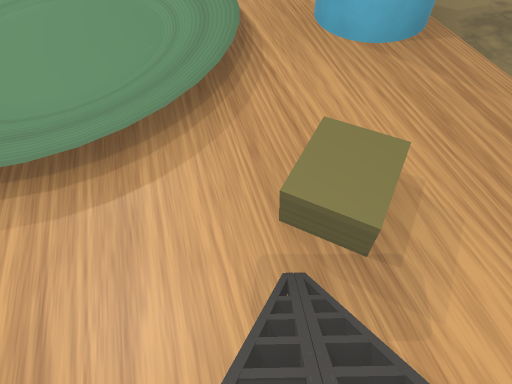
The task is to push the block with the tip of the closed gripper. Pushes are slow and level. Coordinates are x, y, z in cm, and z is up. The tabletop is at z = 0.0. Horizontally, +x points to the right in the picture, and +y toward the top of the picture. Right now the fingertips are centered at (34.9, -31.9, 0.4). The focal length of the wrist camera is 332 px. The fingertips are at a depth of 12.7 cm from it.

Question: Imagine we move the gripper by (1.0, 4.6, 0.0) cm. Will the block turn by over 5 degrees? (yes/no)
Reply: yes
